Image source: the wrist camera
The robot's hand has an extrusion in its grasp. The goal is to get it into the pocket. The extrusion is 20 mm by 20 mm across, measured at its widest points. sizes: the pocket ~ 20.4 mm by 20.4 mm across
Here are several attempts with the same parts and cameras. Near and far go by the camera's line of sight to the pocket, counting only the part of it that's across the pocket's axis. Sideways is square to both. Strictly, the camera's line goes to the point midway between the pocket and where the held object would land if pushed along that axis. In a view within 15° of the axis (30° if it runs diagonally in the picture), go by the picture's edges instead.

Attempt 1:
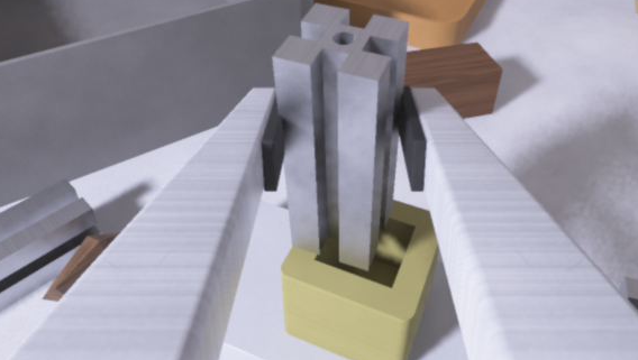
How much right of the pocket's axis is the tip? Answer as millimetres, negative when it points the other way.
-6.1
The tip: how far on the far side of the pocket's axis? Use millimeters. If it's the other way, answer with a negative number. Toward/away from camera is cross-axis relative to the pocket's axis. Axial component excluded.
2.2
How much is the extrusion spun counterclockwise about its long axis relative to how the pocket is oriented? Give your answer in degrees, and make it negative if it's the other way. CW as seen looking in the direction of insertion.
2
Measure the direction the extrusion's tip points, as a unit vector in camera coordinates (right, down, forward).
[0.00, 0.77, 0.64]

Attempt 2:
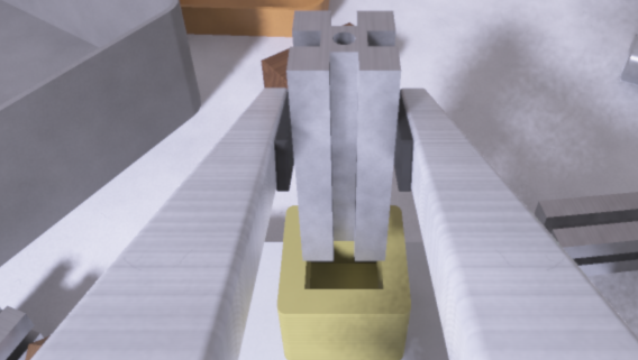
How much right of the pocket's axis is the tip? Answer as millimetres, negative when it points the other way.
0.0
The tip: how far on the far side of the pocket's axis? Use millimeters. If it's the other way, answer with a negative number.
0.0
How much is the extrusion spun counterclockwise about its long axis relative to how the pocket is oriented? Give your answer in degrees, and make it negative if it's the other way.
0
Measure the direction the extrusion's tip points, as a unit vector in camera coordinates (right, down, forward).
[0.00, 0.77, 0.64]

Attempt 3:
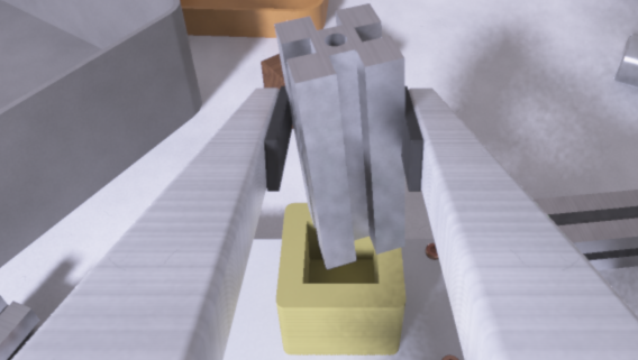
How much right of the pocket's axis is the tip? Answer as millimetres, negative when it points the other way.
3.5
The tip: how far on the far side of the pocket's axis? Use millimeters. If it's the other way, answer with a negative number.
-2.9
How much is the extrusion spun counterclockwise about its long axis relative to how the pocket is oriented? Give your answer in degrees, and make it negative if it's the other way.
16
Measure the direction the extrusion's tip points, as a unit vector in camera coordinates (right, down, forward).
[0.07, 0.76, 0.65]

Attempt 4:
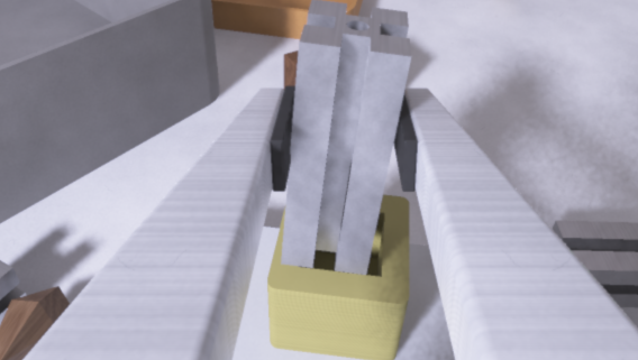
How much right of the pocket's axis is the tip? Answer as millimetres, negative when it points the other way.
-4.2
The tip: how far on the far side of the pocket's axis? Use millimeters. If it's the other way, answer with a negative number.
-3.3
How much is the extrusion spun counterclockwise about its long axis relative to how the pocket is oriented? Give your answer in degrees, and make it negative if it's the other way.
2
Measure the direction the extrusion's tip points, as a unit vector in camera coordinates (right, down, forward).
[-0.12, 0.84, 0.53]

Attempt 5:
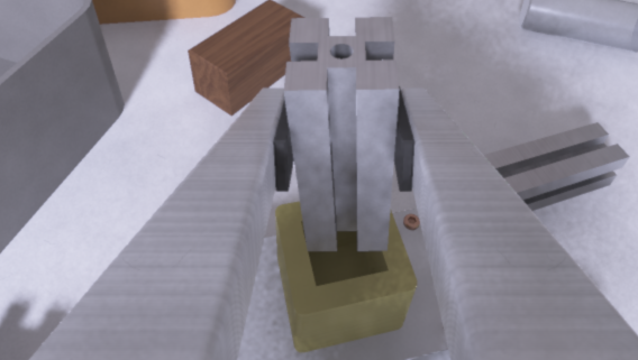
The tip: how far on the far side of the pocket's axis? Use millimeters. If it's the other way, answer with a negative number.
0.0
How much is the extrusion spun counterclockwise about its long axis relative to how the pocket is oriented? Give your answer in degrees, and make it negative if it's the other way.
-15
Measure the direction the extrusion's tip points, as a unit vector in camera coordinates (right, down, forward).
[0.02, 0.69, 0.72]

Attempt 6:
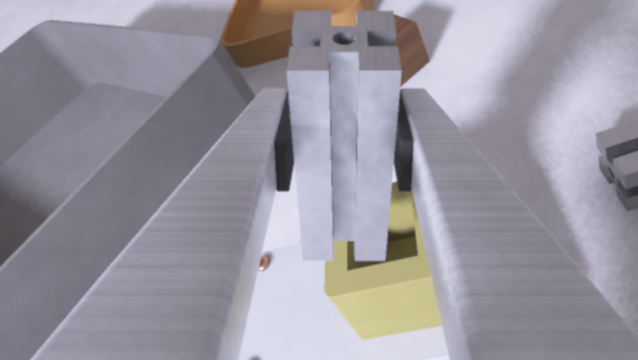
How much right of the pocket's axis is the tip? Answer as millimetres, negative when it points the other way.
-7.6
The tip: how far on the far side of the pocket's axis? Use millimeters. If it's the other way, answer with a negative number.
-6.1
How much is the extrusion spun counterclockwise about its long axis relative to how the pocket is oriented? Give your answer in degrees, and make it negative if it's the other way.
0
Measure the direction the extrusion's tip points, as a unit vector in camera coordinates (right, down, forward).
[0.00, 0.77, 0.64]

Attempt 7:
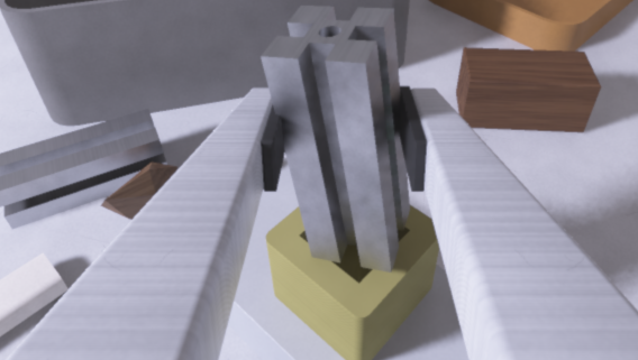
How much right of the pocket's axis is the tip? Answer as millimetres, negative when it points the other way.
2.0
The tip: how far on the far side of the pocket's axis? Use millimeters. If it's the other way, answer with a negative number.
-1.7
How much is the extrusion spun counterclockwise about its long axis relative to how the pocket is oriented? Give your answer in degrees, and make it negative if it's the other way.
24
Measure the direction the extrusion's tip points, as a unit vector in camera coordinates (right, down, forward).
[0.13, 0.81, 0.58]

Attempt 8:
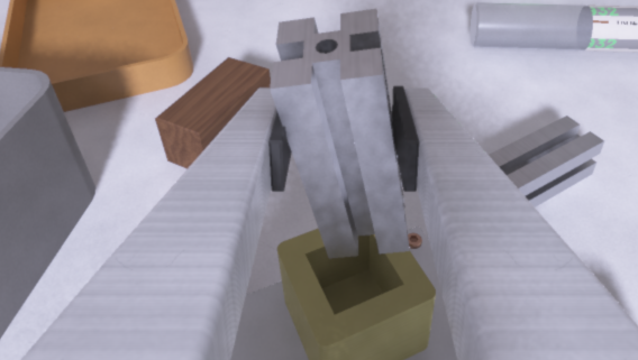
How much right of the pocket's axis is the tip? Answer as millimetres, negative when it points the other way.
3.7
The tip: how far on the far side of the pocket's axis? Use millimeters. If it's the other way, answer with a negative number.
3.2
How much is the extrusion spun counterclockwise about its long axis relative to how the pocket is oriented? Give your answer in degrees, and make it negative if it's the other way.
-25
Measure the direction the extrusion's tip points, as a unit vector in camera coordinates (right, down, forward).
[0.16, 0.72, 0.68]
